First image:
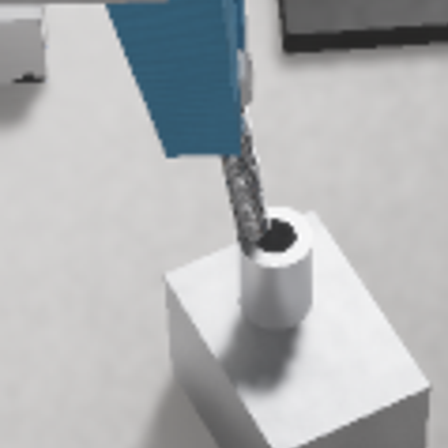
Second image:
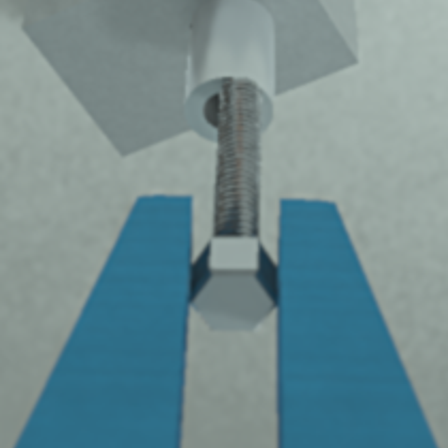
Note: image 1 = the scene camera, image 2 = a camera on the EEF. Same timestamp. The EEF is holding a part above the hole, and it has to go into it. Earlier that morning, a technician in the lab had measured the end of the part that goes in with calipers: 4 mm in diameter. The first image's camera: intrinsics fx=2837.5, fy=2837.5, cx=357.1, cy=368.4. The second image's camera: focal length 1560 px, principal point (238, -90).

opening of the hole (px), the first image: (275, 236)
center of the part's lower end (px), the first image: (253, 226)
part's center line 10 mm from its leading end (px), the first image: (241, 172)
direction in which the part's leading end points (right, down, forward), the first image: [0.09, 0.55, 0.83]
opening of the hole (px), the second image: (228, 111)
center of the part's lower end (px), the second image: (241, 93)
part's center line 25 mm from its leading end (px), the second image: (234, 274)
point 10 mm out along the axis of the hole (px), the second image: (225, 186)
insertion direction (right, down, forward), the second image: [0.02, -0.56, 0.83]
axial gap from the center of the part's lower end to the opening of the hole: 0.3 mm
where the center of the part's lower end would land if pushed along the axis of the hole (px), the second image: (241, 91)
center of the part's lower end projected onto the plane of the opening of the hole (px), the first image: (253, 227)
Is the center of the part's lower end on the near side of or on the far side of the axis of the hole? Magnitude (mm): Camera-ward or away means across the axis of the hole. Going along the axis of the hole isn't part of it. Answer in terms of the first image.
far side, 1.2 mm
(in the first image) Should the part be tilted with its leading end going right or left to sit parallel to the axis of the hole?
left
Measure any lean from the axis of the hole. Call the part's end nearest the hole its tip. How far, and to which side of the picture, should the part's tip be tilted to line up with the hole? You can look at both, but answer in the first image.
6° to the left
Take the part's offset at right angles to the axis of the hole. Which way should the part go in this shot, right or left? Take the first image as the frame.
It should go right.
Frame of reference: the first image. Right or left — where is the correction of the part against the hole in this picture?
Right
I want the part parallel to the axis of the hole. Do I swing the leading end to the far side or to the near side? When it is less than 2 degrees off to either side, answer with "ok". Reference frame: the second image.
near side
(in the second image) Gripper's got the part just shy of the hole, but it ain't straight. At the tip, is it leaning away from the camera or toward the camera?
Away
